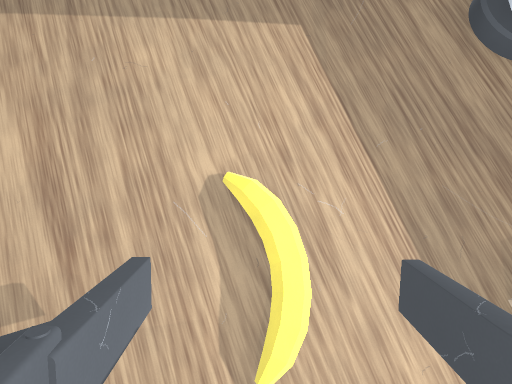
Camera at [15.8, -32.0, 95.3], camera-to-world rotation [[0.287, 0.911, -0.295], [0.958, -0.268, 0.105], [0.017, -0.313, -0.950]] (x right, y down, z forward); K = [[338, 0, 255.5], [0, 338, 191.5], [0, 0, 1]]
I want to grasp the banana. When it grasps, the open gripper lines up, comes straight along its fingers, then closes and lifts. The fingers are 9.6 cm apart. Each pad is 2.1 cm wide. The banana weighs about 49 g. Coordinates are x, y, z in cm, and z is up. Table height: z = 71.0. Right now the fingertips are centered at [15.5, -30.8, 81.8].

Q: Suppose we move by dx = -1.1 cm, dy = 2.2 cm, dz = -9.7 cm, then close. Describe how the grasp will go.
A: It's held firmly, and lifts cleanly.
